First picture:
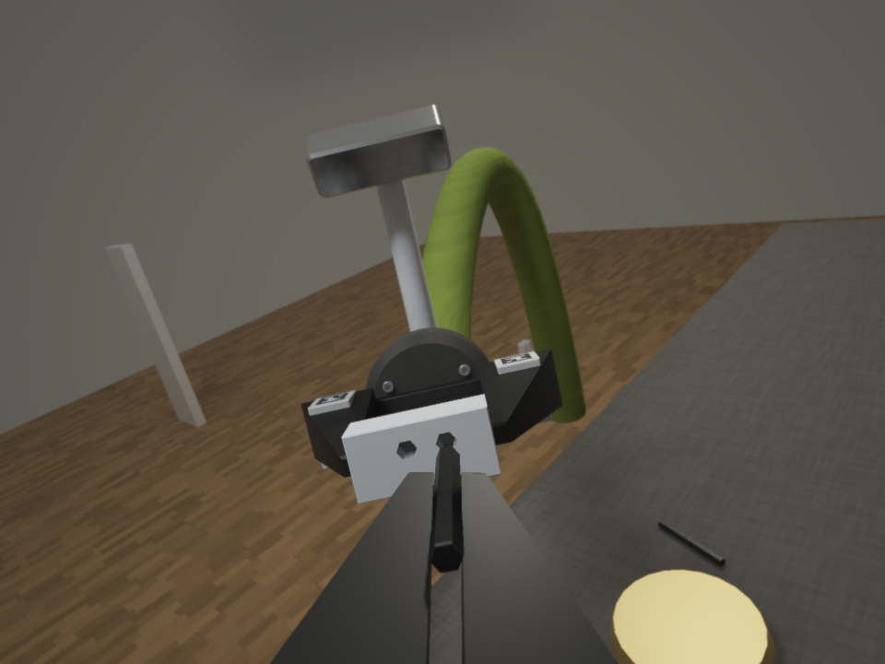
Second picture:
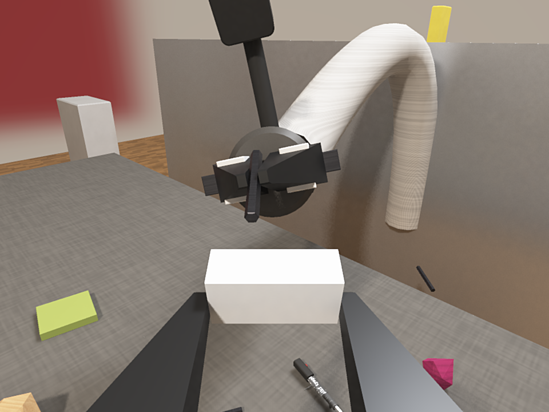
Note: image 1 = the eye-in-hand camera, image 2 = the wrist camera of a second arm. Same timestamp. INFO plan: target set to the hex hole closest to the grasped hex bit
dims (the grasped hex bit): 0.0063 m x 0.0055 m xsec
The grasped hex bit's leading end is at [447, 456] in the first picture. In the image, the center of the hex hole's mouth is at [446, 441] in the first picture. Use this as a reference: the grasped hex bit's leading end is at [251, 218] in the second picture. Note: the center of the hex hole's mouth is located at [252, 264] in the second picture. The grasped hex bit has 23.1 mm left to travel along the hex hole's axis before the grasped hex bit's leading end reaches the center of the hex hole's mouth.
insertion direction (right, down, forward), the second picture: [0.00, 0.61, -0.79]
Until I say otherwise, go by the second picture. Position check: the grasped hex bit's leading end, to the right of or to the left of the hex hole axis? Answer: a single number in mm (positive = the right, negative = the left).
-1.6
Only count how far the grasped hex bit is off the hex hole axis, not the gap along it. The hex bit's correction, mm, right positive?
1.6 mm
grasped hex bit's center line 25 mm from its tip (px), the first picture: [447, 493]
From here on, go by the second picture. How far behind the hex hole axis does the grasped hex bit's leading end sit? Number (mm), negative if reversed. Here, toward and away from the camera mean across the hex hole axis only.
-3.1
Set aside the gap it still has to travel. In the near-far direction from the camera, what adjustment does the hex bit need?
Move it farther from the camera.
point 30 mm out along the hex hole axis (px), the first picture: [445, 478]
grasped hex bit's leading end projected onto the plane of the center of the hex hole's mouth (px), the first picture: [448, 430]
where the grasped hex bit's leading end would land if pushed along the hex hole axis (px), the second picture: [248, 258]
